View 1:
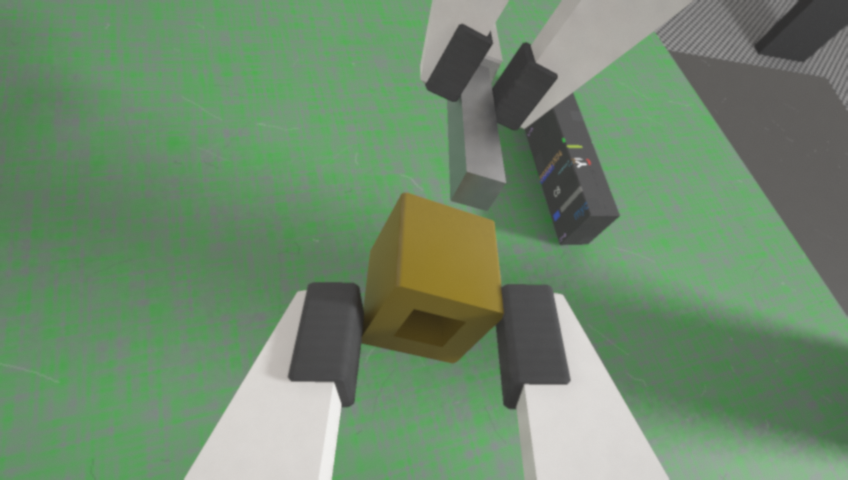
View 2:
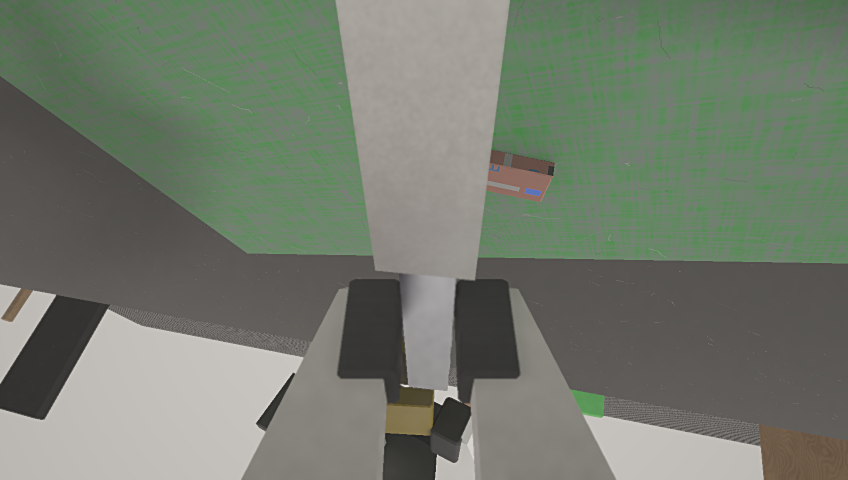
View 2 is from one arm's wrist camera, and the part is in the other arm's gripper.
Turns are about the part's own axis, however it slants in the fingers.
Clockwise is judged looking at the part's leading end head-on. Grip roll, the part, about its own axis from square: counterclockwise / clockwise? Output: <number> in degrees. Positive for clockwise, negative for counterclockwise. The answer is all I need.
-23.6
